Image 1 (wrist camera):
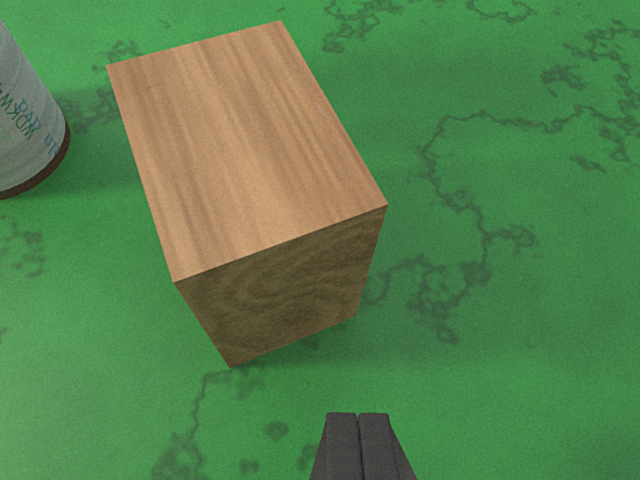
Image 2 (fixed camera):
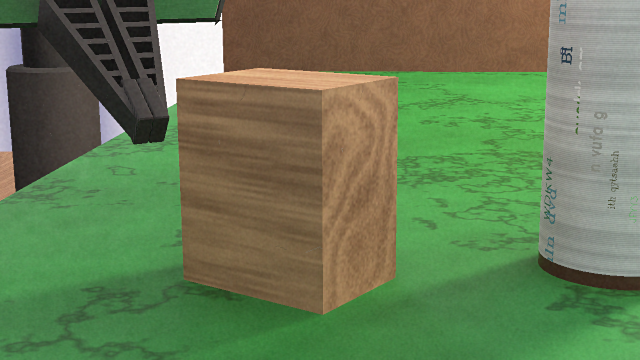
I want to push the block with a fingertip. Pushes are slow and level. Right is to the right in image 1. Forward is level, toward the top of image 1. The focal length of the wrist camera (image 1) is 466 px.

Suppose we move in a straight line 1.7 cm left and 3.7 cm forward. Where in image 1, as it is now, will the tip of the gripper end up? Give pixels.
(281, 268)

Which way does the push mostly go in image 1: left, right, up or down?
up

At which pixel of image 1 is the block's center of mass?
(252, 212)

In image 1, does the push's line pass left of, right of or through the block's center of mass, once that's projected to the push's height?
Through it

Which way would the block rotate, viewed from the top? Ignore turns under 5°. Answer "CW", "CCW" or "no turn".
no turn
